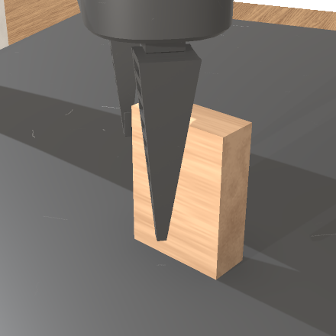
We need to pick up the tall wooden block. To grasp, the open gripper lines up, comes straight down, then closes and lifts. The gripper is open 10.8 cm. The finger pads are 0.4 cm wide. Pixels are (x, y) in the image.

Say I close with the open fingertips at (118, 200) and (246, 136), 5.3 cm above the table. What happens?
It's held firmly, and lifts cleanly.
